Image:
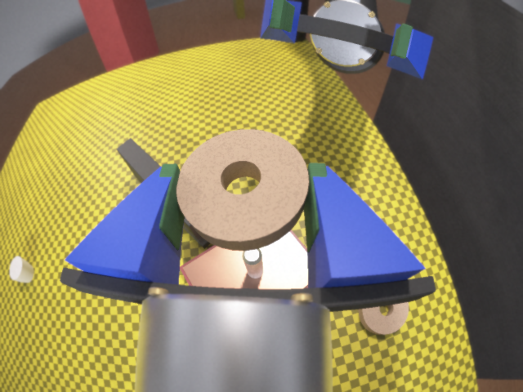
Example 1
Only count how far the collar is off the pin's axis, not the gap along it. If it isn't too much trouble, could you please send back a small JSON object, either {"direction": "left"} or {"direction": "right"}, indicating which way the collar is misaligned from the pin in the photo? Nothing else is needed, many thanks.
{"direction": "right"}
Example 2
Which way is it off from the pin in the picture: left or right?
Right
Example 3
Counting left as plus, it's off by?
-2 mm
